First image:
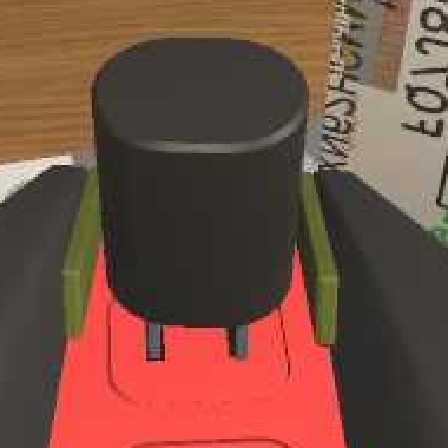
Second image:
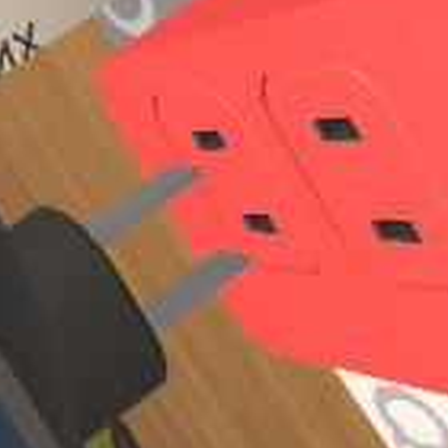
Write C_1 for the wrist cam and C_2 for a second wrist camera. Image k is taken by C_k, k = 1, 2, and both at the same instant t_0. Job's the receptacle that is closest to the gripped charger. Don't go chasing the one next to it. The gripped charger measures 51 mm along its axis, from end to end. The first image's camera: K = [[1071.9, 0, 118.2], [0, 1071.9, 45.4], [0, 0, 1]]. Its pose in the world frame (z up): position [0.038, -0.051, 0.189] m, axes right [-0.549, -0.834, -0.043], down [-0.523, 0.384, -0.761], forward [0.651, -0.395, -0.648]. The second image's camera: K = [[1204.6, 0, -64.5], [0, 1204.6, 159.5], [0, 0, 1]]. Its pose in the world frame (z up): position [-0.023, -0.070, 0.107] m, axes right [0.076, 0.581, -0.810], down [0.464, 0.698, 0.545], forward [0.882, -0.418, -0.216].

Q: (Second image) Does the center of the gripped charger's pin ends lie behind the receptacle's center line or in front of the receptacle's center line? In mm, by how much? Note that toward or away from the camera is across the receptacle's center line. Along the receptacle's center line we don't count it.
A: In front, 5.1 mm
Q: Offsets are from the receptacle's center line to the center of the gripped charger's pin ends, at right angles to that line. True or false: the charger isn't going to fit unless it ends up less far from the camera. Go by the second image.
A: False
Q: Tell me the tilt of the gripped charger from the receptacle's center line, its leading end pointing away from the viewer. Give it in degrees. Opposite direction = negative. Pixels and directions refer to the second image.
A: 0
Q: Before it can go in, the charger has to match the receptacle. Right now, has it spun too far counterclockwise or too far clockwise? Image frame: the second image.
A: clockwise
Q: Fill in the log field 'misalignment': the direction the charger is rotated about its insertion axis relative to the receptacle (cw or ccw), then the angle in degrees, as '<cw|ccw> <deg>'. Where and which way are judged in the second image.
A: cw 5
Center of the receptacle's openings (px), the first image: (195, 337)
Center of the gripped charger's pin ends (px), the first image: (198, 342)
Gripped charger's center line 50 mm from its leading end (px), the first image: (199, 96)
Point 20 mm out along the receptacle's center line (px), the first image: (195, 257)
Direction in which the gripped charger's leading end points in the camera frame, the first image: [0.05, 0.76, 0.64]
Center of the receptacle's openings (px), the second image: (233, 182)
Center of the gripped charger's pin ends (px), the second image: (213, 211)
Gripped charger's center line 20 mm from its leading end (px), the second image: (85, 305)
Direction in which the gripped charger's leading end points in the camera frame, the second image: [0.81, -0.55, 0.21]
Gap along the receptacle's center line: 6.7 mm
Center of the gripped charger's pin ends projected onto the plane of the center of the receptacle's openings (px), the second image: (254, 182)
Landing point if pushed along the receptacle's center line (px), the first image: (197, 367)
